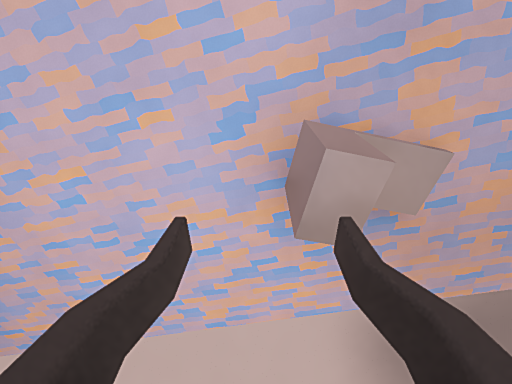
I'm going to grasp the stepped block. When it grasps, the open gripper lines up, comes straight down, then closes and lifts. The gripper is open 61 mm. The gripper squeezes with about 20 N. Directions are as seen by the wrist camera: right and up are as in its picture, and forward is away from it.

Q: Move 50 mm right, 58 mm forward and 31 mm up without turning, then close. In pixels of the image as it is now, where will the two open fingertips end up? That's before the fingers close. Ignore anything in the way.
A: (289, 172) and (382, 172)

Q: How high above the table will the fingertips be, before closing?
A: 34 mm

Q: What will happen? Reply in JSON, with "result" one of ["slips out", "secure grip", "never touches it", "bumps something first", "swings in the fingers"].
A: {"result": "secure grip"}

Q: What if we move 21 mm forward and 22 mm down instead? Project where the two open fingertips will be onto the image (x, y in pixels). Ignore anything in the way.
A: (201, 269) and (321, 270)

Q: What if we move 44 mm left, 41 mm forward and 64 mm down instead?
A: (134, 329) and (236, 330)

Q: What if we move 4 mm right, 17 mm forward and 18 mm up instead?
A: (207, 192) and (332, 192)

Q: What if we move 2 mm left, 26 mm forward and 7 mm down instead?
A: (199, 239) and (314, 239)
